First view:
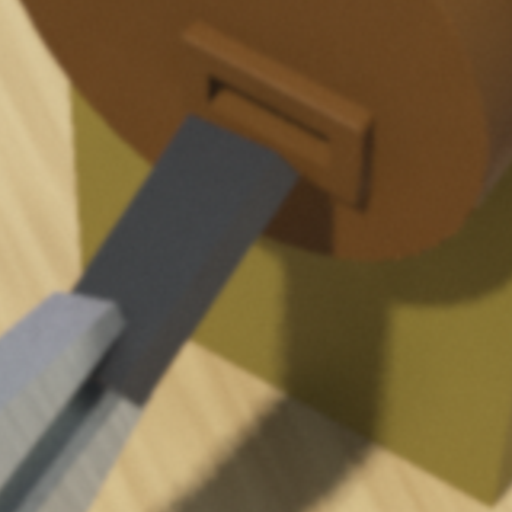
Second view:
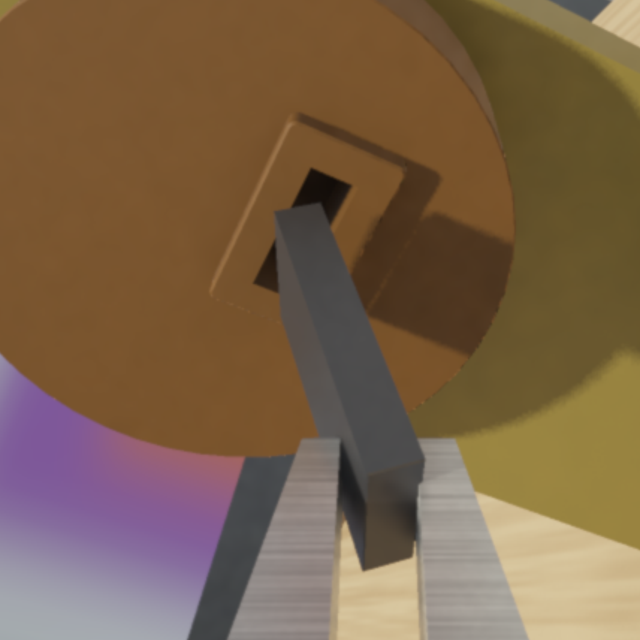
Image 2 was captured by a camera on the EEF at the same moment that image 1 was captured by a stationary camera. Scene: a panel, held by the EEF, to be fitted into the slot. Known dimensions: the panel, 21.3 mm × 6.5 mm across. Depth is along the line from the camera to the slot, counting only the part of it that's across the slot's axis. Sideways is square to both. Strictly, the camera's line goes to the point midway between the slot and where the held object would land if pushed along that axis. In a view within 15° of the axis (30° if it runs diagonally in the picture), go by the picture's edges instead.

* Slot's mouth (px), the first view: (268, 121)
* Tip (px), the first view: (244, 143)
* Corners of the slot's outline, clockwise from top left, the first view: (208, 73), (330, 138), (328, 169), (208, 105)
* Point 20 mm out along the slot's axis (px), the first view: (197, 209)
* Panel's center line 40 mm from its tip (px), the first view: (99, 359)
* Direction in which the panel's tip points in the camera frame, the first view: [0.56, -0.83, -0.02]
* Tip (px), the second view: (299, 261)
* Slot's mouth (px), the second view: (303, 237)
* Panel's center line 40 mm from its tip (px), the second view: (383, 495)
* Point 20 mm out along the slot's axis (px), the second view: (293, 315)
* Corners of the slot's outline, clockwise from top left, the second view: (310, 167), (358, 187), (297, 301), (252, 283)
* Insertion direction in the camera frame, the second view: [0.00, -0.53, 0.85]
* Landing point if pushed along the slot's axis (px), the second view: (301, 241)
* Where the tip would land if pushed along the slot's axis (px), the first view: (263, 119)
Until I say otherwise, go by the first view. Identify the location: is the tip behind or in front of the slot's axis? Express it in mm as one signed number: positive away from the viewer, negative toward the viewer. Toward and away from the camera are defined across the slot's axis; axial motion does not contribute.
0.4
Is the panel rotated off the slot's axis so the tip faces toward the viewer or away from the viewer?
Toward
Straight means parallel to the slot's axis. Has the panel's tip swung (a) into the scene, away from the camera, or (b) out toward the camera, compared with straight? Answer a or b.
b
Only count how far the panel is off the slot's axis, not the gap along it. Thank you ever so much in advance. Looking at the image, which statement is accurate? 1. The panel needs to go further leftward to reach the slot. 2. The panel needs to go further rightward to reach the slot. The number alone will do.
2
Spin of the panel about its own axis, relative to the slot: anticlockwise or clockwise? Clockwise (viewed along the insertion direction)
Anticlockwise
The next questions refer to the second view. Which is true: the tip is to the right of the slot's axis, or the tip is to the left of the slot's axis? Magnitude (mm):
Left, 0.2 mm
